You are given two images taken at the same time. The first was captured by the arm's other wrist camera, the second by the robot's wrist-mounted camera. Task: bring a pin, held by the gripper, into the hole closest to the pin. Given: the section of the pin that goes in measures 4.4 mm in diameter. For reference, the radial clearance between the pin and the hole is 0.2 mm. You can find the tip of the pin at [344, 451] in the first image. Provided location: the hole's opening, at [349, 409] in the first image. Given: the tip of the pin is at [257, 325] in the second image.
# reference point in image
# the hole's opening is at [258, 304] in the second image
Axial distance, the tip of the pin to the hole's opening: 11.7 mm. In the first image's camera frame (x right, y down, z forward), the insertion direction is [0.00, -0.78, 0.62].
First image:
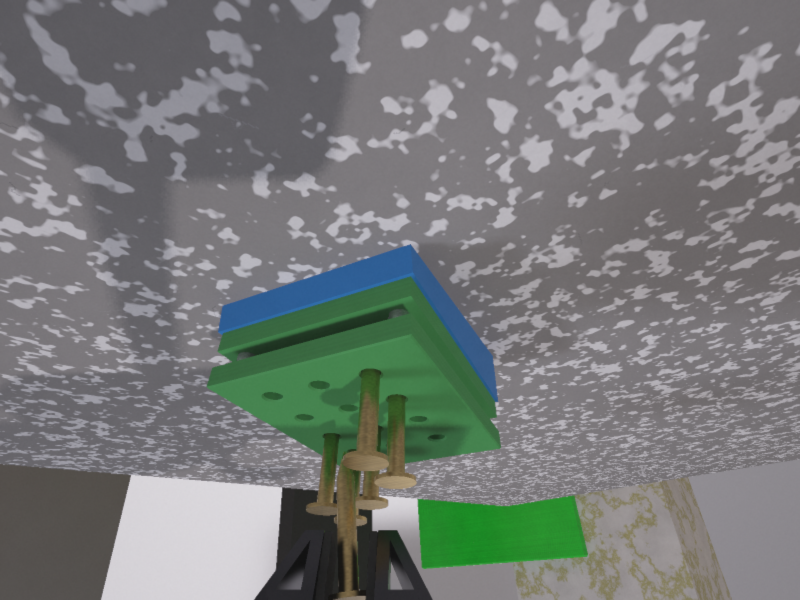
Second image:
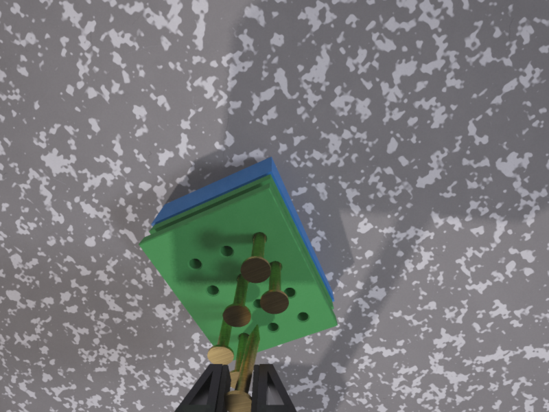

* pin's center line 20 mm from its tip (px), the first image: [347, 538]
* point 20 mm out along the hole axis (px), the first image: [342, 485]
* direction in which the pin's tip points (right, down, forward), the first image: [-0.11, -0.78, 0.62]
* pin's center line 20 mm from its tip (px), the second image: [246, 370]
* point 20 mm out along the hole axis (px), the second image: [255, 342]
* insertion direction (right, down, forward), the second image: [0.00, -0.40, 0.92]
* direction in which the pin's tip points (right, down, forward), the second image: [0.11, -0.40, 0.91]
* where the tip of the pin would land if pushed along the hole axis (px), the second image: [259, 304]
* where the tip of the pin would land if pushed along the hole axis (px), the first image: [348, 409]
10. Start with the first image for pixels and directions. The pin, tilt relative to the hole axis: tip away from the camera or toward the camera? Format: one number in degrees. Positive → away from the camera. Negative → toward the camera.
+1
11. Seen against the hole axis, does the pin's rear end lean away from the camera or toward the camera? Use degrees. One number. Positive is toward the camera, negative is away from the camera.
+1
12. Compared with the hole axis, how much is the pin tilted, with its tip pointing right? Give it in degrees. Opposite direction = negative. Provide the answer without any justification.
-7
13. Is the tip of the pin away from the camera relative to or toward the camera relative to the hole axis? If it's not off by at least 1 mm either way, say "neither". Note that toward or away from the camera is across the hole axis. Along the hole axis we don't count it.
neither
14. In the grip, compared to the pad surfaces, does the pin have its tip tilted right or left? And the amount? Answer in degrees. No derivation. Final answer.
left, 7°
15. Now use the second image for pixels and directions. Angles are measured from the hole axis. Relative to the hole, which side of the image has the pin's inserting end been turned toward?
Right
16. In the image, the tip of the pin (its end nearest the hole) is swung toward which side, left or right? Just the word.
right
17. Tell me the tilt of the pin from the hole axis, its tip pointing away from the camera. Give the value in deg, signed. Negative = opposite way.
-1
